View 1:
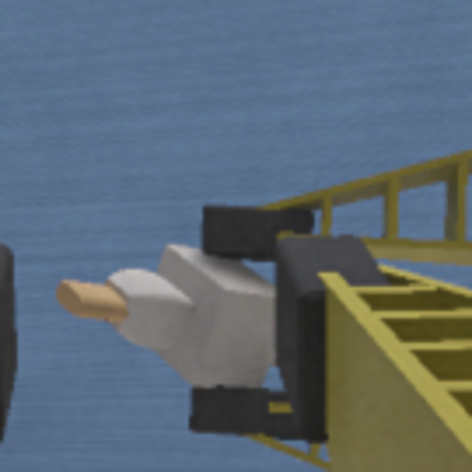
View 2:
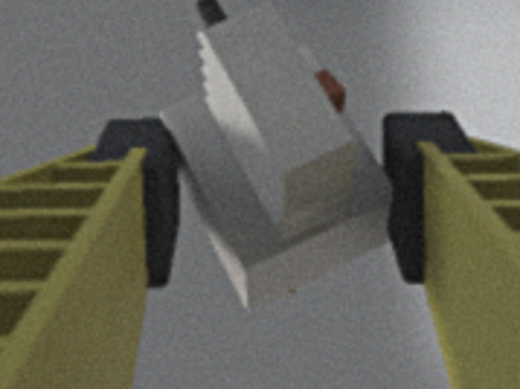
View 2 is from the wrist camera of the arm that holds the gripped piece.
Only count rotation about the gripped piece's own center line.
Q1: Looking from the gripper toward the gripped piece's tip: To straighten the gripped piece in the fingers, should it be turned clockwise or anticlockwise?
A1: Clockwise
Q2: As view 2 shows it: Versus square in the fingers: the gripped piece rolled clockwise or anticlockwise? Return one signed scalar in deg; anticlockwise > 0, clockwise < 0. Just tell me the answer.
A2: 26
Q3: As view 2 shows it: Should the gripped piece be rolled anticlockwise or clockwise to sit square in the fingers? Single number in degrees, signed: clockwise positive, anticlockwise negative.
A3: 26
